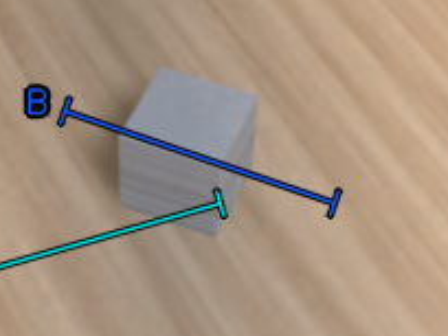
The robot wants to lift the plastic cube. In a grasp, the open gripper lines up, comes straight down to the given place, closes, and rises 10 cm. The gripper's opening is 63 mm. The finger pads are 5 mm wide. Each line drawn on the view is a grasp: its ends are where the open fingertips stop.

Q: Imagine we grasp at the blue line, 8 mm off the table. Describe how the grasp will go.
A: It's held firmly, and lifts cleanly.
